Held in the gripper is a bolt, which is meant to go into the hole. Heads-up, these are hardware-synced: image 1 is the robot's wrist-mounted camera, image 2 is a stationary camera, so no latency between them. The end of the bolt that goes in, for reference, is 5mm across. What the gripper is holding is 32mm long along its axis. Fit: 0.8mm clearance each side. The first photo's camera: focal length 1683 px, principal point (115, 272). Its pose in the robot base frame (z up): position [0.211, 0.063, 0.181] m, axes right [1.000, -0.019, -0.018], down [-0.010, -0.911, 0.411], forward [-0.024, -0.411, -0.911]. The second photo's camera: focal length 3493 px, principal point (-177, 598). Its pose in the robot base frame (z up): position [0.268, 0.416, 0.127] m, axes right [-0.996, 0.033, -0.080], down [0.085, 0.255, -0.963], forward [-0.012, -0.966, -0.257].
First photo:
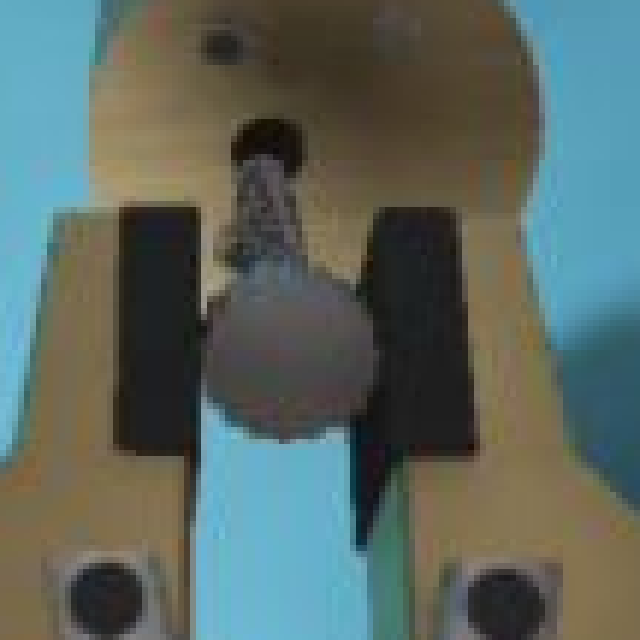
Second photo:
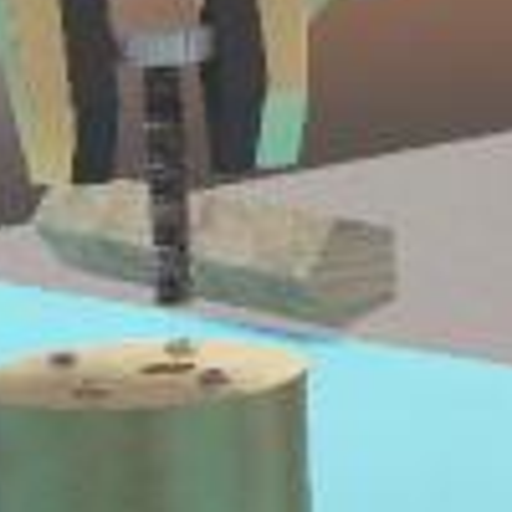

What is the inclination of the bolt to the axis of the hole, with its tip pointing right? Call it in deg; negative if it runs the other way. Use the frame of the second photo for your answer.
-0.2
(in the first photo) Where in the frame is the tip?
(261, 184)
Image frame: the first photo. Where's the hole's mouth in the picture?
(268, 152)
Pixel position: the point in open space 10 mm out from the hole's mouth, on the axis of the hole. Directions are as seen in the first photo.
(276, 195)
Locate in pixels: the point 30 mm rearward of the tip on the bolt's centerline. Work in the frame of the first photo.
(287, 349)
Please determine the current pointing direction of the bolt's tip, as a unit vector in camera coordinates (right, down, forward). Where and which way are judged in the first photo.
[0.02, -0.41, 0.91]
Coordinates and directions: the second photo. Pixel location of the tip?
(174, 305)
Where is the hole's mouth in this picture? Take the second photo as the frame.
(168, 368)
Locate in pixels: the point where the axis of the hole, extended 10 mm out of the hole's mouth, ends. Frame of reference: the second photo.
(164, 284)
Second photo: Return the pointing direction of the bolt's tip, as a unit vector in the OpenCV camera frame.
[0.08, 0.96, 0.26]
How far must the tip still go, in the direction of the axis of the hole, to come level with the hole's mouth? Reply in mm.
7.5 mm
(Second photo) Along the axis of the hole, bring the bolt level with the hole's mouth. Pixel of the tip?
(177, 367)
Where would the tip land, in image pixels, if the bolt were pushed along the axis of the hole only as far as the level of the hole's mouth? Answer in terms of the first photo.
(256, 152)
